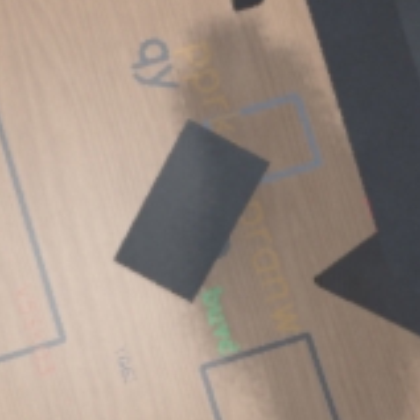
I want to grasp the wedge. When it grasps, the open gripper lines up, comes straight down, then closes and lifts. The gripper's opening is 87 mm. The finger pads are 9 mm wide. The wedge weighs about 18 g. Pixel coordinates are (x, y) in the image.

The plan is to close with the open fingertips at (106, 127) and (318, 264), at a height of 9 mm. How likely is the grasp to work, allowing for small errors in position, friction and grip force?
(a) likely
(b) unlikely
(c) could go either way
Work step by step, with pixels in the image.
Way in: clear.
The fingers overlap it by 8 mm from their tips.
Width at the pads: 31 mm
Once gripped, the pads press on it head-on.
Weight: about 18 g
Center of mass: (198, 198), 3 mm horizontally from the middle of where it's gripped
The pads can hold that.
Answer: a
